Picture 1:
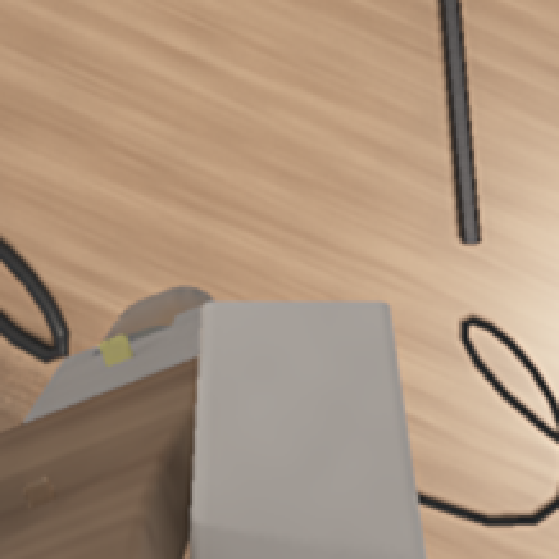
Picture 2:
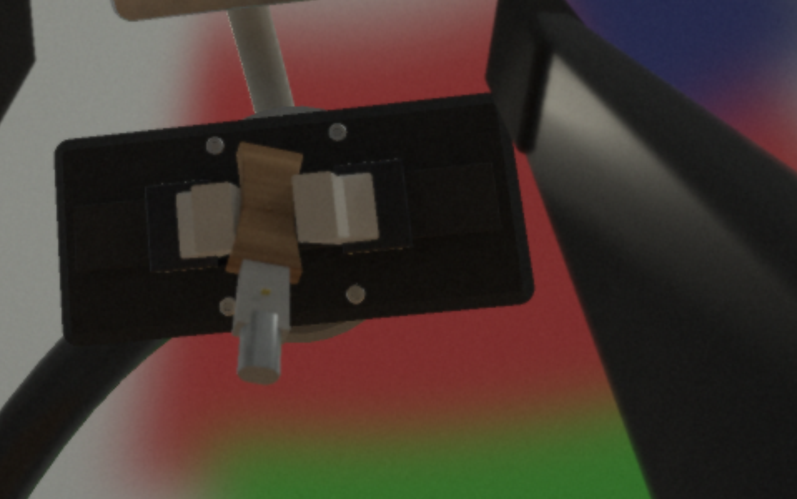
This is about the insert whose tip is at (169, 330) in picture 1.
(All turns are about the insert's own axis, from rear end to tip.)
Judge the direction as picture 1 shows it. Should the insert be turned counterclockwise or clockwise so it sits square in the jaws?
clockwise
